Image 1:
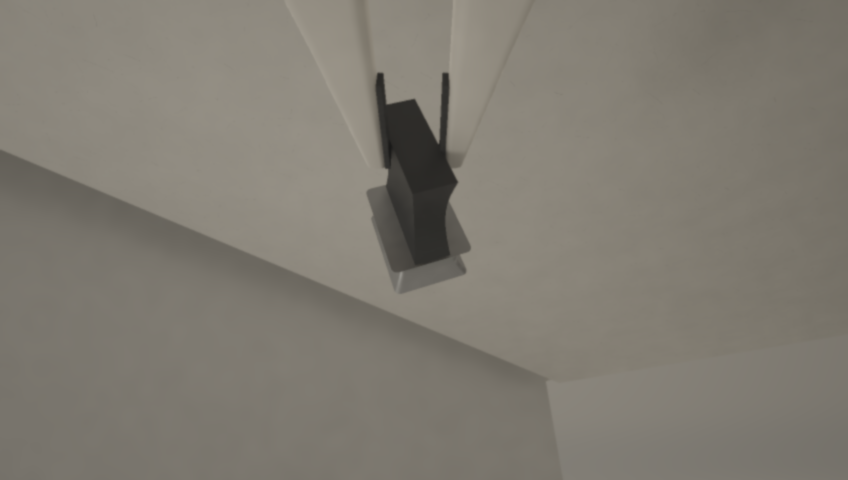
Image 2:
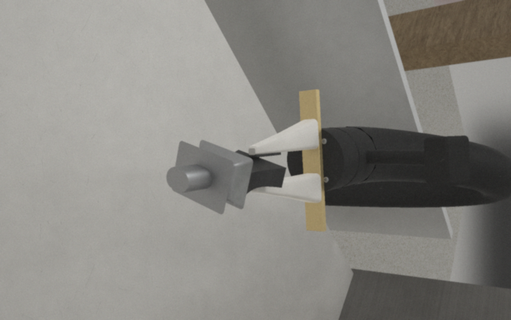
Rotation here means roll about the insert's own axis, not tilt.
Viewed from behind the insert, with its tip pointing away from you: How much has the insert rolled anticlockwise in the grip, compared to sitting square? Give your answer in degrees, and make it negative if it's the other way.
+19
